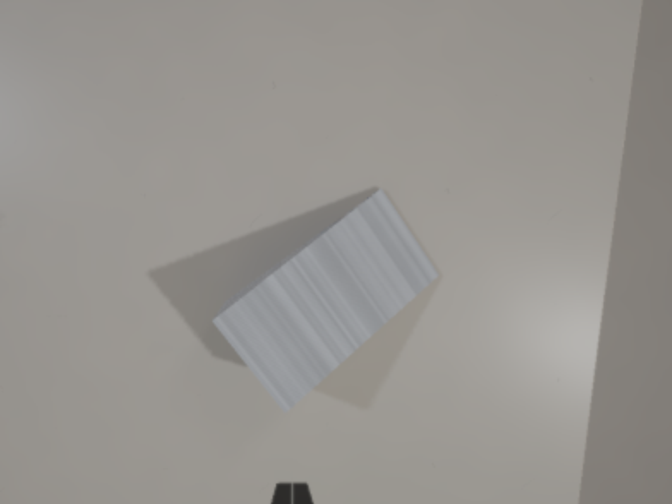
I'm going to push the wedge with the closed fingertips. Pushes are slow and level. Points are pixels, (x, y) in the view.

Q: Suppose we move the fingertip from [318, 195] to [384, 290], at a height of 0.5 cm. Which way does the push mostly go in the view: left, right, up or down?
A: down

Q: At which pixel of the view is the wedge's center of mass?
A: [310, 309]

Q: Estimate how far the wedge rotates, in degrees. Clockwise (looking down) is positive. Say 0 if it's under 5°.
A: 42
